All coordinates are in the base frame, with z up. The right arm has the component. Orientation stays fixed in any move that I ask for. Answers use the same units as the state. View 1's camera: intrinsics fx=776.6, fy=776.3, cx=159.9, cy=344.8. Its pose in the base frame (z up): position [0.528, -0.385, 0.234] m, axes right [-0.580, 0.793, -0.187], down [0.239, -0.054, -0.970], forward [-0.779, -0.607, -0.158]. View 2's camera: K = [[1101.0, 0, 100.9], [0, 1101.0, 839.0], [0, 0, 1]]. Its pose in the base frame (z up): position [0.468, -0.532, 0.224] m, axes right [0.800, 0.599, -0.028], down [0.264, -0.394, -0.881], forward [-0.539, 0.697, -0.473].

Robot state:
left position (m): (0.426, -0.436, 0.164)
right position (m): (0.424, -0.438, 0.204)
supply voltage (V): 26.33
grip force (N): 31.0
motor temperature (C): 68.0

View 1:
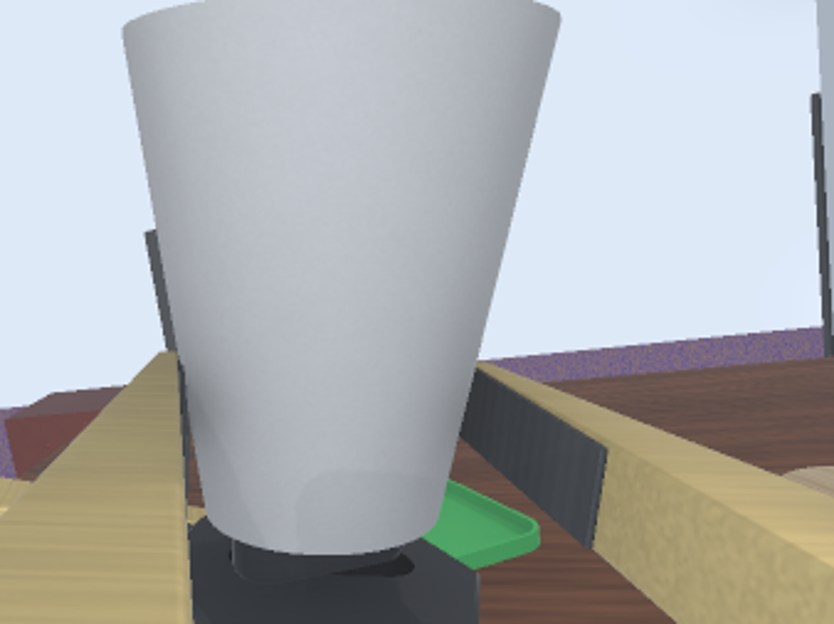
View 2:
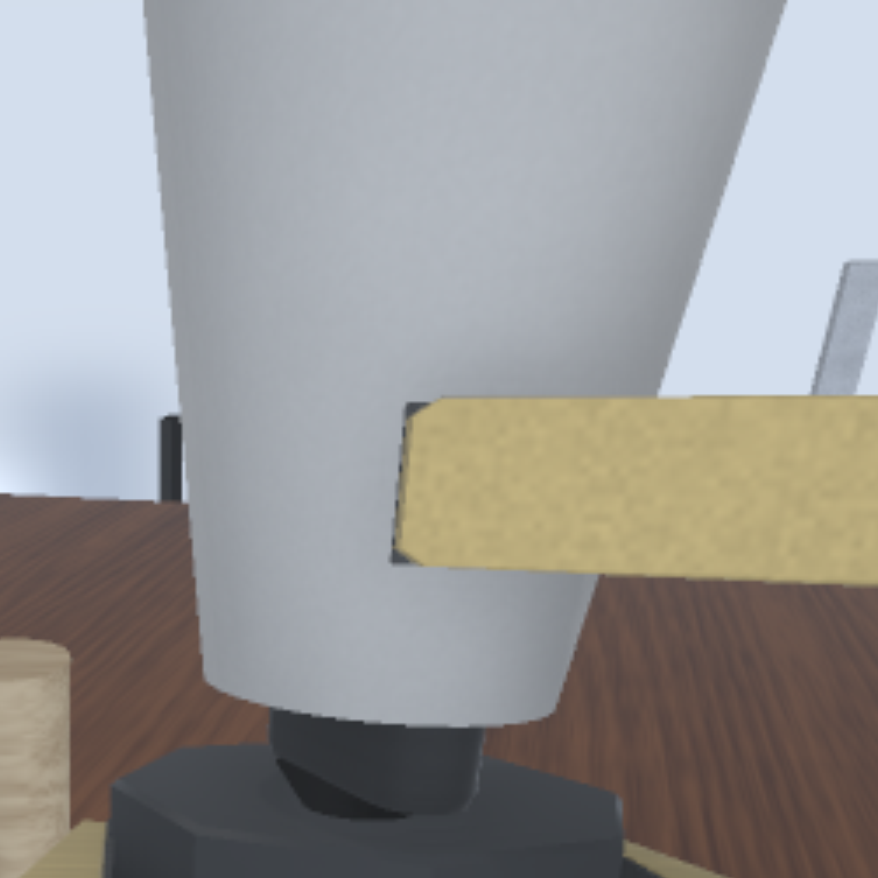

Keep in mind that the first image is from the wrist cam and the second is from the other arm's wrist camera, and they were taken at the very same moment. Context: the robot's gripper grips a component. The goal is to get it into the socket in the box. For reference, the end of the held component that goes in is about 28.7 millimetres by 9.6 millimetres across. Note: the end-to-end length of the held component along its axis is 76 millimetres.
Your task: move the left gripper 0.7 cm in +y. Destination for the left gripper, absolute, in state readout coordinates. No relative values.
(0.426, -0.429, 0.164)

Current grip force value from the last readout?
31.0 N
